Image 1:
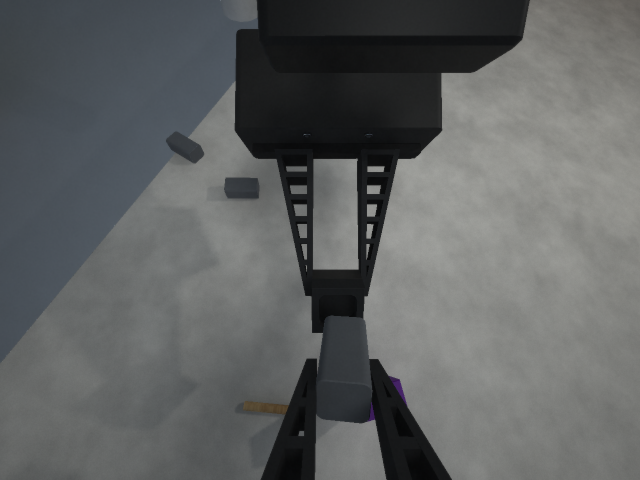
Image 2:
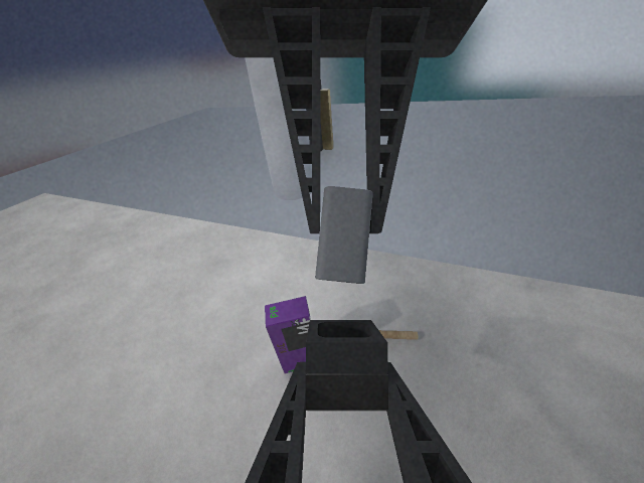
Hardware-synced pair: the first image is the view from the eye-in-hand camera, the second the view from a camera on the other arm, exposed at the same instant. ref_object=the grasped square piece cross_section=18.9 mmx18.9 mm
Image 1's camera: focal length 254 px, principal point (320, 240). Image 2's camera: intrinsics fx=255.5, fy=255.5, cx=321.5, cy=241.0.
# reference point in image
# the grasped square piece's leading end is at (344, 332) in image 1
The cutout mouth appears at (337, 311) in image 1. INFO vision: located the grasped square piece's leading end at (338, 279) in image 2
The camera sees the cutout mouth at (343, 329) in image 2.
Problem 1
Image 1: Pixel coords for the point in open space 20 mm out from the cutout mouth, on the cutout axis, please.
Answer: (340, 336)

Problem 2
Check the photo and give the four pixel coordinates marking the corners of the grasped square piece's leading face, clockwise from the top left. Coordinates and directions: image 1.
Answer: (324, 314), (366, 317), (363, 350), (324, 347)

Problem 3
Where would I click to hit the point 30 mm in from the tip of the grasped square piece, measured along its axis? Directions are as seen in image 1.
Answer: (343, 389)

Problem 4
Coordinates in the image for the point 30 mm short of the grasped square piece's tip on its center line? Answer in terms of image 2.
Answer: (345, 206)

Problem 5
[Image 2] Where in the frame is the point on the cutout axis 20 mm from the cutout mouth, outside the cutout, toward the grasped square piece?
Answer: (343, 279)

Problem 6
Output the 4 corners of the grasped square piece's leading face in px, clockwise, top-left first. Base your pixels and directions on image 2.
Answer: (315, 275), (358, 280), (366, 284), (314, 279)

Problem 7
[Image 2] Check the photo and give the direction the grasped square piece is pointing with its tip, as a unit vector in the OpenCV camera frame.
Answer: [-0.10, 0.99, -0.07]

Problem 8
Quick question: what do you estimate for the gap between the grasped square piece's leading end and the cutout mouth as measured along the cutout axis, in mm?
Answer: 20.0 mm

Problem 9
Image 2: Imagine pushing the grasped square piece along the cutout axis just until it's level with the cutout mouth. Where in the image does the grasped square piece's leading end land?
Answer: (338, 330)

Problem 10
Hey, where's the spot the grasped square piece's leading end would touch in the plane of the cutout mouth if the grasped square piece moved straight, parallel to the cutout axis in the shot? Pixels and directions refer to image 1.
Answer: (341, 308)

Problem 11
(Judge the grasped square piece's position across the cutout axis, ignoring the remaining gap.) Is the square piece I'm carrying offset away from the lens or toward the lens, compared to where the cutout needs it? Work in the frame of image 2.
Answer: It's offset toward the lens.

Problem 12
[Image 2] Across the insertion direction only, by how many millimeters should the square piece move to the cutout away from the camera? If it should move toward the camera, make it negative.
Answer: +2.0 mm

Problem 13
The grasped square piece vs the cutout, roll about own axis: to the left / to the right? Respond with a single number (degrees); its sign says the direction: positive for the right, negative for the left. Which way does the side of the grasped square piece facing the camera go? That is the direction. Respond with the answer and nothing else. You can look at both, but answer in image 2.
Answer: 0

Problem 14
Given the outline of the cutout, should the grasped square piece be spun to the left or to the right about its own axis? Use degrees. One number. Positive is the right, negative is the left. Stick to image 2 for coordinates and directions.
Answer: 0

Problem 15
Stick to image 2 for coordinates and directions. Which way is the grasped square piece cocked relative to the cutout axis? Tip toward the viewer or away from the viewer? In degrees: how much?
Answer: toward, 2°

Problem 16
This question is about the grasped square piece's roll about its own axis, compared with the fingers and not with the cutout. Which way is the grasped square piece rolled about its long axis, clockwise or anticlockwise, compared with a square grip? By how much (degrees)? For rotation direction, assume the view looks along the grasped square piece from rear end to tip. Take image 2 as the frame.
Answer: 0°
